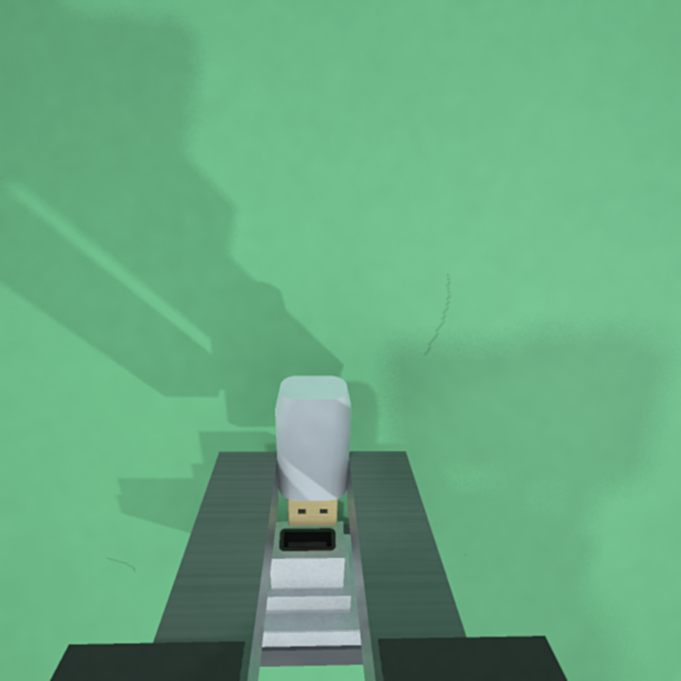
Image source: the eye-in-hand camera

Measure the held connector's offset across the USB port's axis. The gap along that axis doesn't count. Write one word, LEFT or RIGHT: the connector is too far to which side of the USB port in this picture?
RIGHT
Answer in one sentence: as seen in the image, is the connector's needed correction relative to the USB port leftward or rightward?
Its needed correction is leftward.
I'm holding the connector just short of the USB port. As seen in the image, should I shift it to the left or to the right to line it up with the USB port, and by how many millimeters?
To the left, 1.3 mm
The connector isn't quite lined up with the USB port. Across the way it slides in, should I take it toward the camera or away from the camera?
toward
